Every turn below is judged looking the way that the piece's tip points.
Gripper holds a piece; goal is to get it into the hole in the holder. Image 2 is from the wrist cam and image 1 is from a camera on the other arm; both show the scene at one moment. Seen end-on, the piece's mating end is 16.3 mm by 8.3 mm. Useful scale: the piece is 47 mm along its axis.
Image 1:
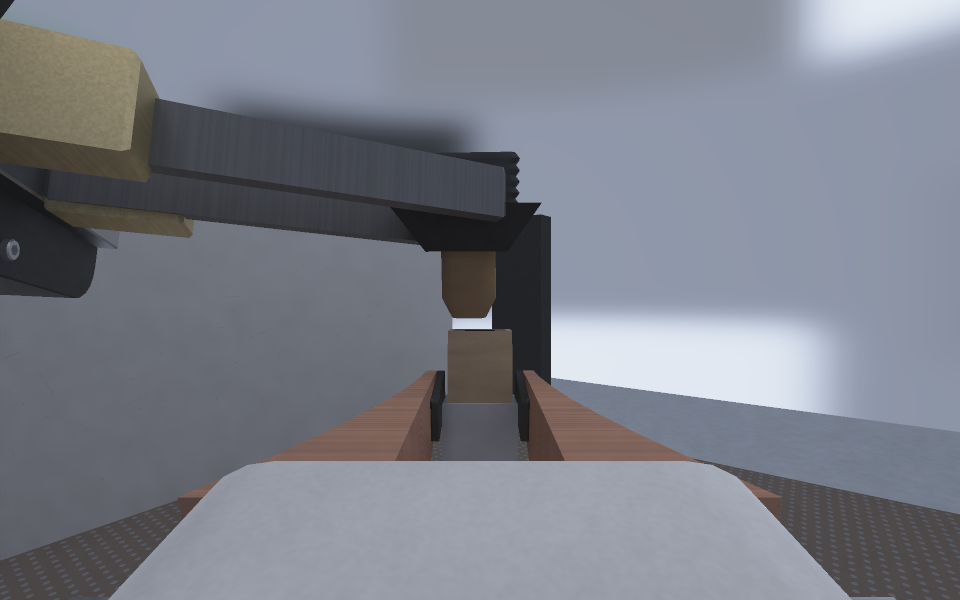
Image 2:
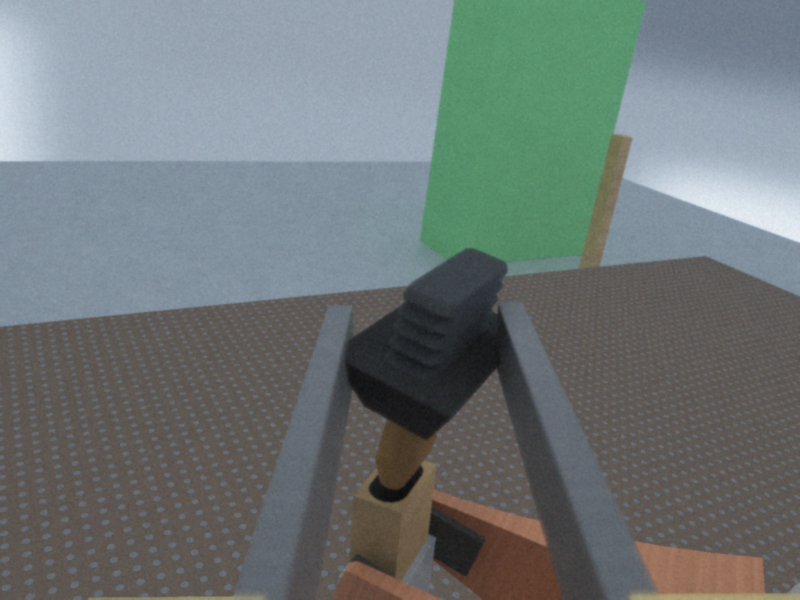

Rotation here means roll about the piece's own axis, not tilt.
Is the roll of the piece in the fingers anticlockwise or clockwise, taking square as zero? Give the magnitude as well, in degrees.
clockwise, 28°
